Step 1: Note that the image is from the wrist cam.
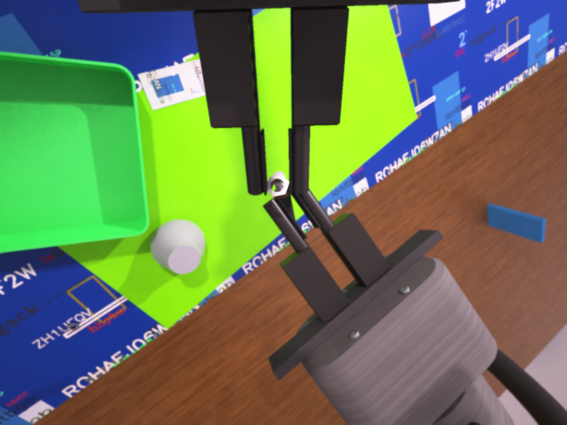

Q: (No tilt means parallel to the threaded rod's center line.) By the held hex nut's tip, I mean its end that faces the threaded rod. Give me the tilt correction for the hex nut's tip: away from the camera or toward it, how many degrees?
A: Toward the camera, 9°
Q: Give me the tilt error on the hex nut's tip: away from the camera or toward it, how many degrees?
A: Away from the camera, 9°
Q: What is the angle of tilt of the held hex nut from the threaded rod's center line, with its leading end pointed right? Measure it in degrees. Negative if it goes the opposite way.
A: 4
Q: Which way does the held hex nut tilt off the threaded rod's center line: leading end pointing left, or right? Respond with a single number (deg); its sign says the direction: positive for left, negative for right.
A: -4
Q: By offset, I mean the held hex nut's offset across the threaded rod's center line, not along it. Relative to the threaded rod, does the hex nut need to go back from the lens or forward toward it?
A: Back from the lens, 7.2 mm.
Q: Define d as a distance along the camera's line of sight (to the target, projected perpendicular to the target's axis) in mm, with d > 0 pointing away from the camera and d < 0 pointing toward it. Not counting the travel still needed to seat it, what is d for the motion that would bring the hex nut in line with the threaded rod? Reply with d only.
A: 7.2
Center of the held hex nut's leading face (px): (279, 188)
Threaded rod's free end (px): (278, 176)
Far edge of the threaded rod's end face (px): (277, 171)
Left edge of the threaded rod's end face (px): (272, 177)
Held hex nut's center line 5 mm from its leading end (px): (277, 185)
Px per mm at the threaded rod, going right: 2.0
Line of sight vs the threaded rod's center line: 30°
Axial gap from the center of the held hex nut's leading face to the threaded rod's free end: 1.2 mm
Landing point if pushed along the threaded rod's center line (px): (279, 189)
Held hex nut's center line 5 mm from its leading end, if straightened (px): (277, 183)
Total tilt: 10°
